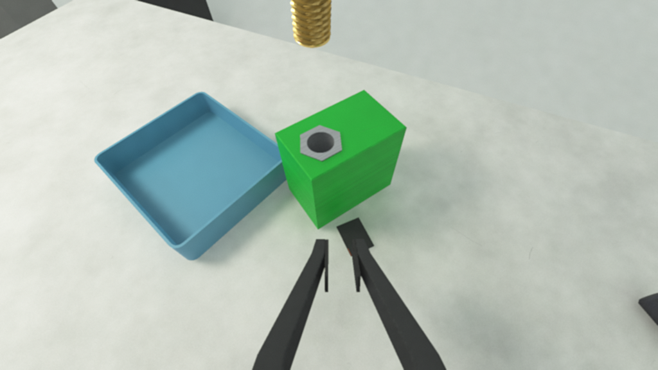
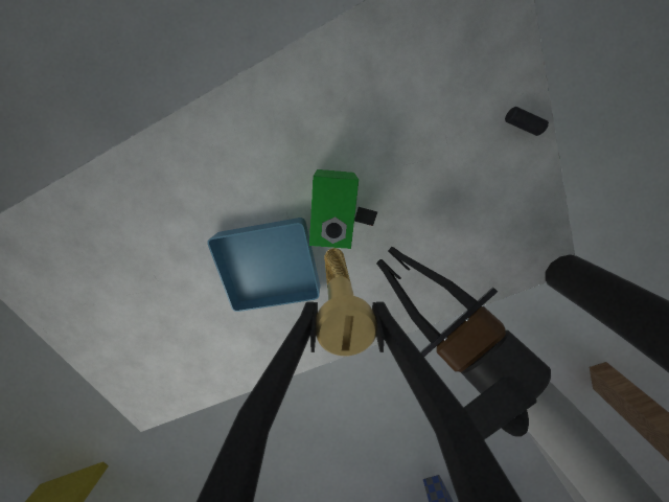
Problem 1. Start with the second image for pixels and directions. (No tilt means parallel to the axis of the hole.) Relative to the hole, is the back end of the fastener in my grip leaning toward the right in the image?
Yes

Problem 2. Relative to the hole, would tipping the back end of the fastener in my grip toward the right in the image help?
No
